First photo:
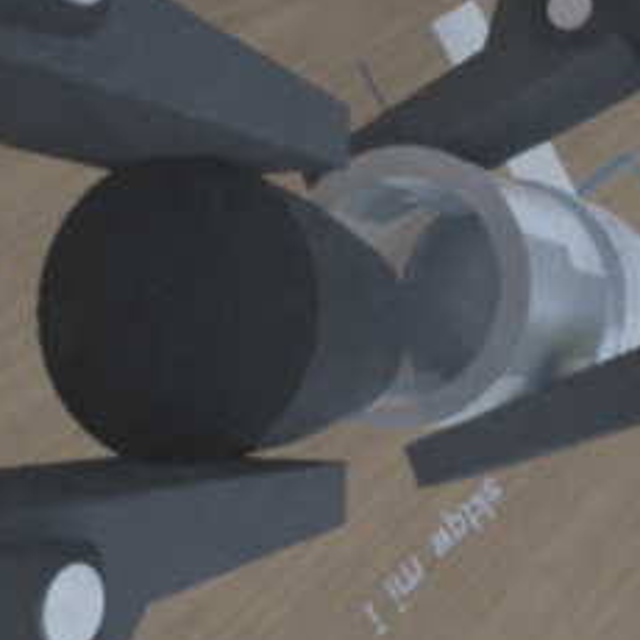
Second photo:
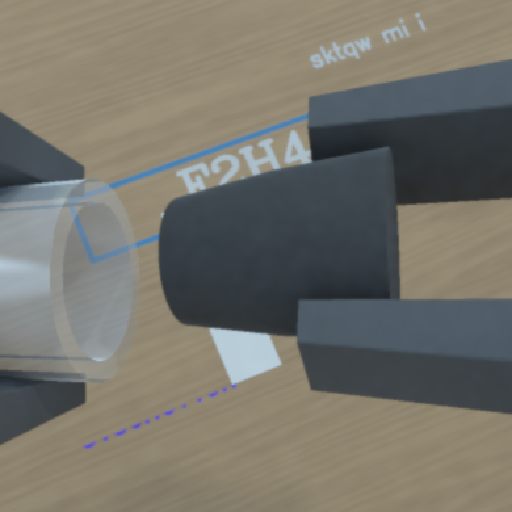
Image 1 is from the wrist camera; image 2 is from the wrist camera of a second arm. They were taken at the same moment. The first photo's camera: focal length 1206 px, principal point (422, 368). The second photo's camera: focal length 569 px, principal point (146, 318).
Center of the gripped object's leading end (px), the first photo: (318, 326)
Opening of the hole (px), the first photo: (396, 287)
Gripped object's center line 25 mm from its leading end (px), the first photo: (196, 312)
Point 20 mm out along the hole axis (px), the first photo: (303, 273)
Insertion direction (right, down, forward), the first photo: [0.40, 0.00, 0.92]
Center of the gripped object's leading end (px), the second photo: (185, 261)
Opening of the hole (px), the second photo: (102, 281)
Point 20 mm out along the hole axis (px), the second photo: (233, 278)
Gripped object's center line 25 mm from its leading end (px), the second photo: (362, 247)
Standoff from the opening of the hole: 11.8 mm
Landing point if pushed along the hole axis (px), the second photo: (114, 264)
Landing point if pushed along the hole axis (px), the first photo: (370, 329)

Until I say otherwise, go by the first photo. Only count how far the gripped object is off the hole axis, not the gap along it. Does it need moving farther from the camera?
No.

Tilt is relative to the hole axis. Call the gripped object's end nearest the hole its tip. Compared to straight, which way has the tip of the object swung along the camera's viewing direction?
Away from the camera

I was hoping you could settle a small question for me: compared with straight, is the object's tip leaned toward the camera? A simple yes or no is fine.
No

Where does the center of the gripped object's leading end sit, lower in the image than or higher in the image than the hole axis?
Lower

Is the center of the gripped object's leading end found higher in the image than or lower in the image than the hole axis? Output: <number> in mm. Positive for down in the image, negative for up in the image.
+4.8

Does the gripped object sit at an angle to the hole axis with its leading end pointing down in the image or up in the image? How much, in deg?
Down, 1°
